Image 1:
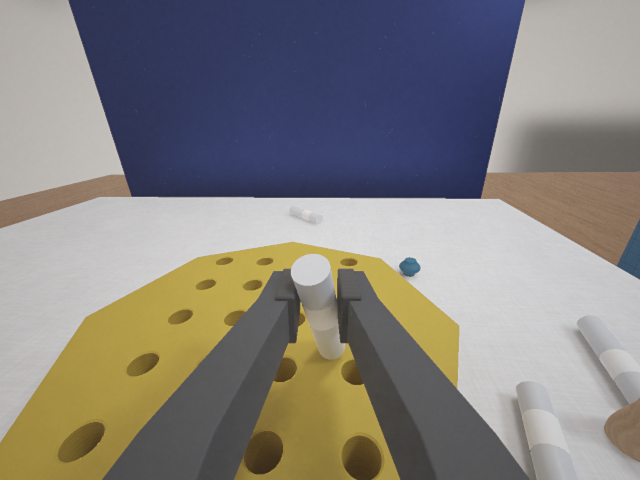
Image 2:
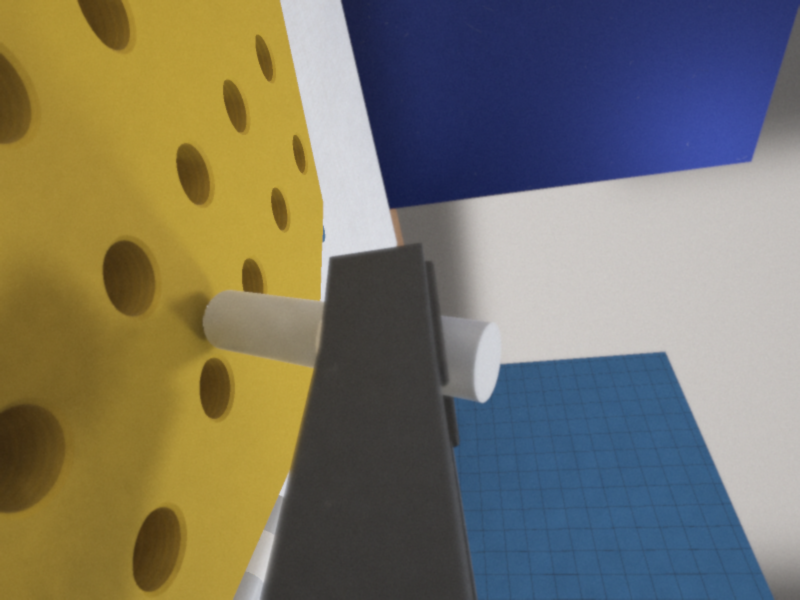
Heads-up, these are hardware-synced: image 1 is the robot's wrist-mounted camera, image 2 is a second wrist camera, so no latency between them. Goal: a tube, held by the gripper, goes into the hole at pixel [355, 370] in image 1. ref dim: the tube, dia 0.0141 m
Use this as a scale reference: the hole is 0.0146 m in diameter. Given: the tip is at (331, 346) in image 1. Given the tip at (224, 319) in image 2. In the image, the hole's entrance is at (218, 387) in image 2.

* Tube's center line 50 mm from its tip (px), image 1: (317, 293)
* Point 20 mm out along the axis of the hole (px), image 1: (357, 339)
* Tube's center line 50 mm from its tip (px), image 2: (412, 349)
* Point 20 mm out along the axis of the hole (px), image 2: (297, 381)
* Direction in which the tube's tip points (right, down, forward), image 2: [-0.87, -0.10, 0.48]
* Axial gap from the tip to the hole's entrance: 3.9 mm
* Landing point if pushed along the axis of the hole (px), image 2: (209, 320)
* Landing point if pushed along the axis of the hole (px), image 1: (331, 352)
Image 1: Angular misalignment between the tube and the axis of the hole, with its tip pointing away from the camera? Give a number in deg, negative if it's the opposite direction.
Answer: 21
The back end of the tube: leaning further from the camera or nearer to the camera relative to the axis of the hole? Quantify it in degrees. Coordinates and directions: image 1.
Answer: Nearer, 21 degrees
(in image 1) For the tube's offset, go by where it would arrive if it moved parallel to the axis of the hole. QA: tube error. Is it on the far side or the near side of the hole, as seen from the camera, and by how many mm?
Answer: Far side, 10.6 mm
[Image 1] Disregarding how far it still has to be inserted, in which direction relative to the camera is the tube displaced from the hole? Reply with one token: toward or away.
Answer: away
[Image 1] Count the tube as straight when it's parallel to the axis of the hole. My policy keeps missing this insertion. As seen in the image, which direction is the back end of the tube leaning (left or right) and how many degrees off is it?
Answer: Left, 5 degrees
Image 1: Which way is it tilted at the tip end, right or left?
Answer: right
